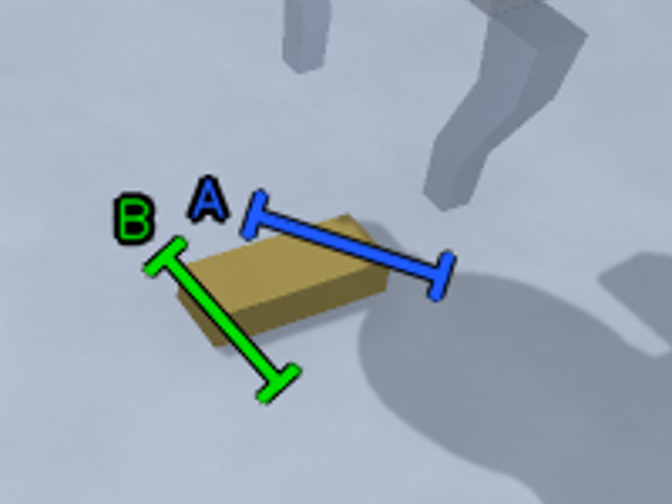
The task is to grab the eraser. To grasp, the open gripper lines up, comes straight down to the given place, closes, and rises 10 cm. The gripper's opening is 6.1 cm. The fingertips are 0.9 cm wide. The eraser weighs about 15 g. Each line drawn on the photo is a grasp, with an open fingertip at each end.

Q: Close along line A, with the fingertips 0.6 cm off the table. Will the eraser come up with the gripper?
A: No.
